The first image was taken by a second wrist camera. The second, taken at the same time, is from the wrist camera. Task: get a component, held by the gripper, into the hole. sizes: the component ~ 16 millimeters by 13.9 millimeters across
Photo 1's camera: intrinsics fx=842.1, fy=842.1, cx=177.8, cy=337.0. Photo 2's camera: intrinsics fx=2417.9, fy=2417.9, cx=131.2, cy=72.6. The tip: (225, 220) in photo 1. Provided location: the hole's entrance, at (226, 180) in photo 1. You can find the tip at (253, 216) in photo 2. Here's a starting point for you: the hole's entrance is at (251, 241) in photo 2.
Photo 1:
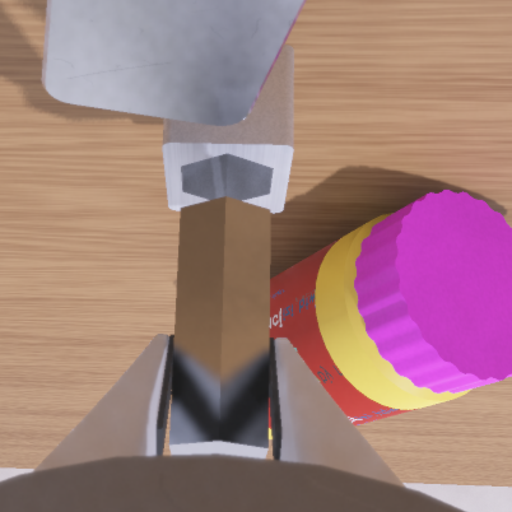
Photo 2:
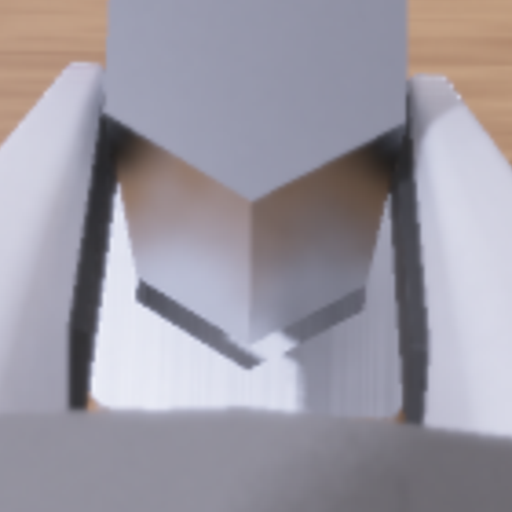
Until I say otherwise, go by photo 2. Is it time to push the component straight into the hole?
Yes. It's lined up and straight, so slide it straight in.
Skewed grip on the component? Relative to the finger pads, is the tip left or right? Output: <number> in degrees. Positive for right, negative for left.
0
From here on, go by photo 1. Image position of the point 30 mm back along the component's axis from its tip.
(219, 404)
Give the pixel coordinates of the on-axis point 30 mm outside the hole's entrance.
(220, 358)
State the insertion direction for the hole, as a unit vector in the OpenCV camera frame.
[0.05, -0.95, 0.32]
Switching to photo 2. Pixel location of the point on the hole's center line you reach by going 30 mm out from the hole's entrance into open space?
(256, 115)
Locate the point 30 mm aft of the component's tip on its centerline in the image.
(256, 76)
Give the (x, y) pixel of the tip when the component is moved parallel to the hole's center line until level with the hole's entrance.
(252, 241)
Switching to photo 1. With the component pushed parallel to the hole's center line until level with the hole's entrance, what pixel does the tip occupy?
(226, 180)
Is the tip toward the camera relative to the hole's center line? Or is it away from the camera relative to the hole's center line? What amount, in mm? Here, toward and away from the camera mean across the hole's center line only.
0.0 mm
